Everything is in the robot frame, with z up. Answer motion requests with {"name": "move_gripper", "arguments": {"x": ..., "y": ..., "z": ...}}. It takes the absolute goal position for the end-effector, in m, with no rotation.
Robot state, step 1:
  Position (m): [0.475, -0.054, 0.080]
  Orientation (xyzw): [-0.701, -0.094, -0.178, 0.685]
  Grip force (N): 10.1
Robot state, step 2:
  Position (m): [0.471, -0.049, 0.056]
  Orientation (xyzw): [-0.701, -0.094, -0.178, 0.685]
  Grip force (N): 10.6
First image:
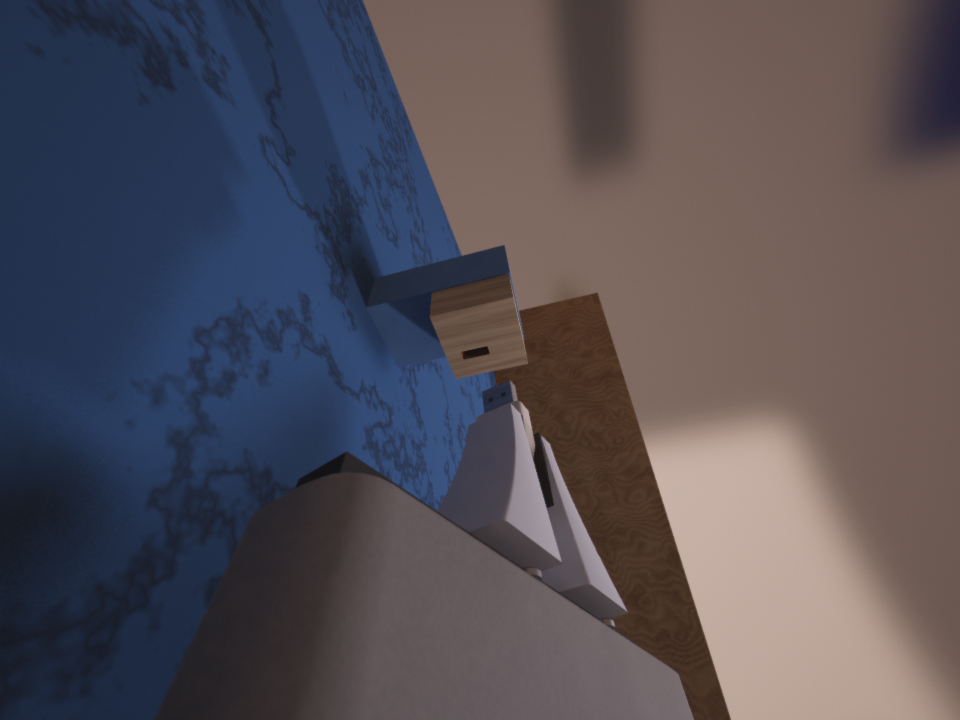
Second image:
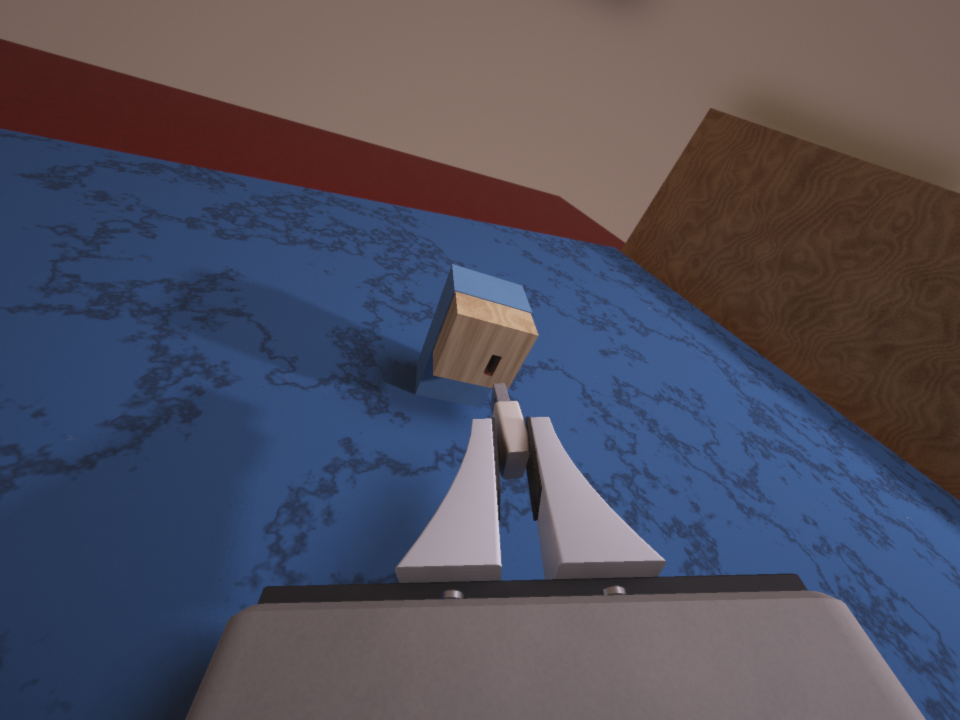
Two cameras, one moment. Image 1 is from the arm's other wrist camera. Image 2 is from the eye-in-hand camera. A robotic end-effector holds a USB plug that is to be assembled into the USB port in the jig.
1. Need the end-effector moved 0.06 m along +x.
{"name": "move_gripper", "arguments": {"x": 0.531, "y": -0.049, "z": 0.056}}

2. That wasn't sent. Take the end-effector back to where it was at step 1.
{"name": "move_gripper", "arguments": {"x": 0.475, "y": -0.054, "z": 0.080}}
